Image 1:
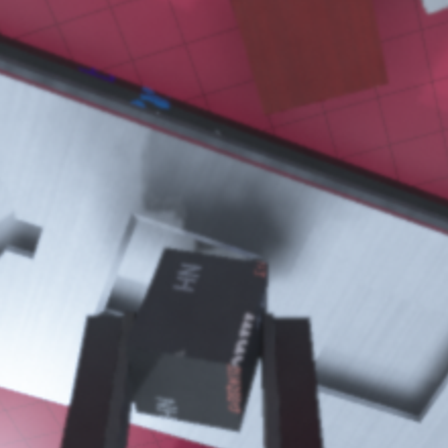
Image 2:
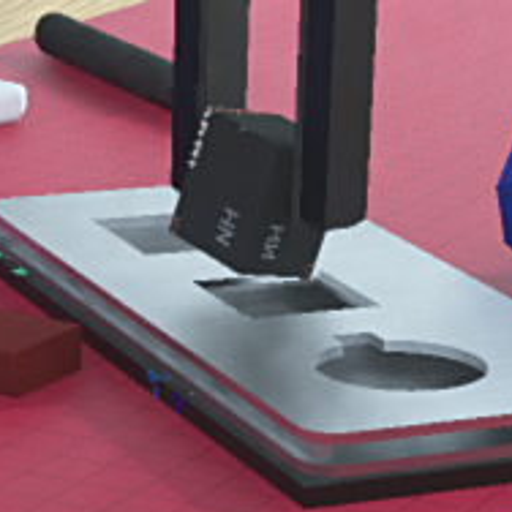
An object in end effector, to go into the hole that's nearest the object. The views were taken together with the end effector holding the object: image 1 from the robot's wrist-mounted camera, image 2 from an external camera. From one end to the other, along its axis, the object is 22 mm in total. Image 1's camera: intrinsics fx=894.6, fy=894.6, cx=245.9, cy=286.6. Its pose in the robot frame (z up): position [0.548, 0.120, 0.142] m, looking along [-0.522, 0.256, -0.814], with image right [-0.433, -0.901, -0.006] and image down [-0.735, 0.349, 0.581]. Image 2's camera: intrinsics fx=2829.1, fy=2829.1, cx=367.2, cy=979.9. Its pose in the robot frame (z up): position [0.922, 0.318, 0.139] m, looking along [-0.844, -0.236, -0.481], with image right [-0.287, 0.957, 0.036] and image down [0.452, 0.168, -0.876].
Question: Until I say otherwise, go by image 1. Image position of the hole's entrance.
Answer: (175, 288)
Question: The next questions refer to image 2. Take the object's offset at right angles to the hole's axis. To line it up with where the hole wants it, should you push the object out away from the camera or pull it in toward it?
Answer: Pull in
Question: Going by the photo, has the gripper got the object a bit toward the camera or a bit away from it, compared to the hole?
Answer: A bit away from the camera, 3.0 mm.
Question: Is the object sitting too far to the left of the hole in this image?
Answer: Yes
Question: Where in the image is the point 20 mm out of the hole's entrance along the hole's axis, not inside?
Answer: (288, 173)
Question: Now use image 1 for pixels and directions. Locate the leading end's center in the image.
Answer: (217, 291)
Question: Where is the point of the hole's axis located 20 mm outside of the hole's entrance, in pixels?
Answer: (167, 359)
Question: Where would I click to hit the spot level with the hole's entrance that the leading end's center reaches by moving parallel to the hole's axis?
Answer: (218, 273)
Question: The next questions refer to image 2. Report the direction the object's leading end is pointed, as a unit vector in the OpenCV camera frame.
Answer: [-0.33, 0.83, 0.45]
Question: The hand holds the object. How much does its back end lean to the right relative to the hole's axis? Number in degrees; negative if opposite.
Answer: +17
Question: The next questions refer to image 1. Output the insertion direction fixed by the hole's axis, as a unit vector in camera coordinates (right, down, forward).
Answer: [0.01, -0.58, 0.81]
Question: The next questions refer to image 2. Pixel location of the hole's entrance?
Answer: (285, 293)
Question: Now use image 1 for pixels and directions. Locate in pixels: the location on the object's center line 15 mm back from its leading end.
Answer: (195, 357)
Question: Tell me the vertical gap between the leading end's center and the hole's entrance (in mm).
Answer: 5.5
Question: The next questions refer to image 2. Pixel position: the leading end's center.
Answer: (239, 255)
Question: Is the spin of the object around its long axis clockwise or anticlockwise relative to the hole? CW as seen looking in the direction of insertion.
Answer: anticlockwise
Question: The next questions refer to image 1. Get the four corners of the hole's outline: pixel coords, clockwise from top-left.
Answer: (137, 222), (252, 261), (210, 347), (102, 313)
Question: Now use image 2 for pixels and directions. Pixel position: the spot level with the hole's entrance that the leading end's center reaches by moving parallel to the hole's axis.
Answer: (239, 287)
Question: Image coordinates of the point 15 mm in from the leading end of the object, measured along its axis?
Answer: (267, 170)
